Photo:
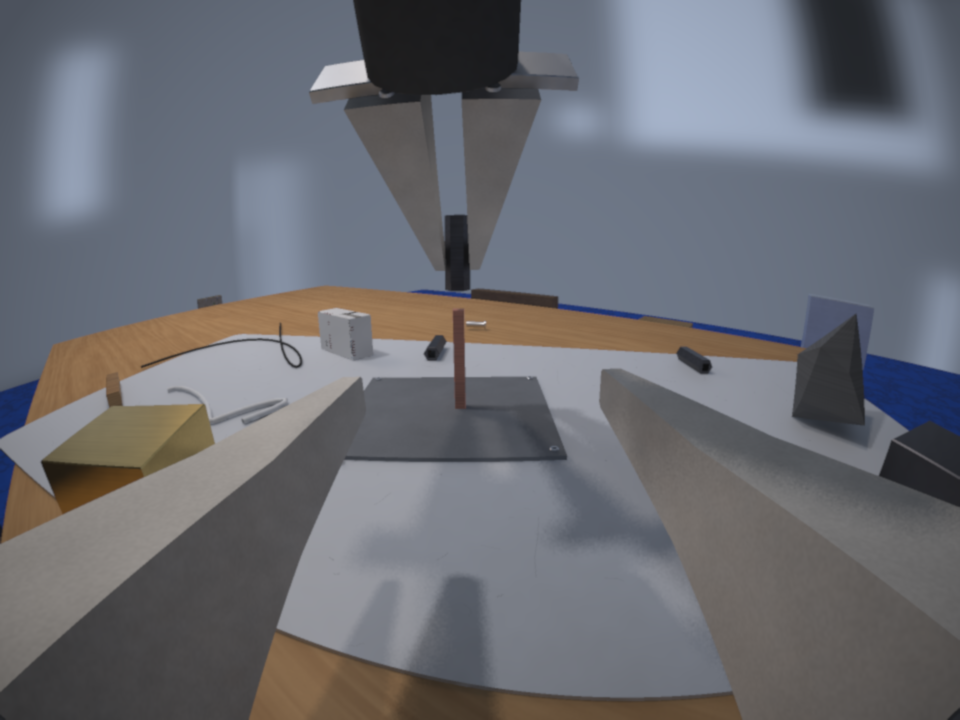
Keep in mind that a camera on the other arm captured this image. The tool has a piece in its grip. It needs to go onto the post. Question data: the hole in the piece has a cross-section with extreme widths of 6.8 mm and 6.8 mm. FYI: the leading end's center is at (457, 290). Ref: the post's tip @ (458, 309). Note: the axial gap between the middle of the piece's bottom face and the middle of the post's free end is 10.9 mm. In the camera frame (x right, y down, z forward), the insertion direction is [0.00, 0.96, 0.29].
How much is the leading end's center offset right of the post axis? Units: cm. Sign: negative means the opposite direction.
-0.01

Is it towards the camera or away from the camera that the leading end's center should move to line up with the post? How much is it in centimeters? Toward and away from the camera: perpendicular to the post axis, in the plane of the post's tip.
Unclear from this view: probably between 0.50 cm towards and 0.90 cm away. A closer look or another angle would help.

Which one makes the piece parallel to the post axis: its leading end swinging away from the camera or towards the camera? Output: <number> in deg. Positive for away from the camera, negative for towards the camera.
0

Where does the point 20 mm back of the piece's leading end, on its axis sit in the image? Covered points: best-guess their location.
(457, 254)

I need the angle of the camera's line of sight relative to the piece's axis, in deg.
83

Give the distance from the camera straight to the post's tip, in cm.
23.6 cm

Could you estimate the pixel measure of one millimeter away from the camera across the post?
0.3

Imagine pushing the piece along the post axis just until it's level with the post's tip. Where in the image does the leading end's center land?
(458, 309)
